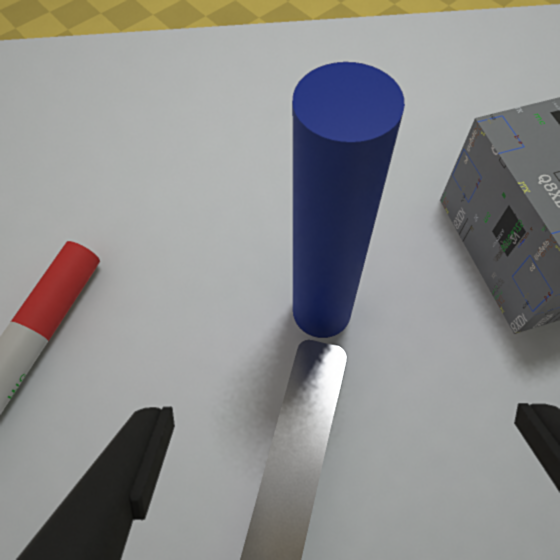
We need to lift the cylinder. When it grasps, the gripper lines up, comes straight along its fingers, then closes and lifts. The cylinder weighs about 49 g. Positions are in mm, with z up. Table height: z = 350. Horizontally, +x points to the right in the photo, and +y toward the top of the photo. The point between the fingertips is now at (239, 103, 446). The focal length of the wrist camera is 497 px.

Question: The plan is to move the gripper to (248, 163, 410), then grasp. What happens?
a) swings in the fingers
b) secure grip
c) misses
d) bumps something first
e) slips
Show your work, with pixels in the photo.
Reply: Open fingertips: (249, 246) and (457, 243)
Their height above the table: 60 mm
Way in: clear.
The fingers overlap it by 12 mm from their tips.
Width at the pads: 23 mm
Once gripped, the pads press on it about 25° from head-on.
Weight: about 49 g
Center of mass: (330, 238)
The pads can hold that.
Answer: b
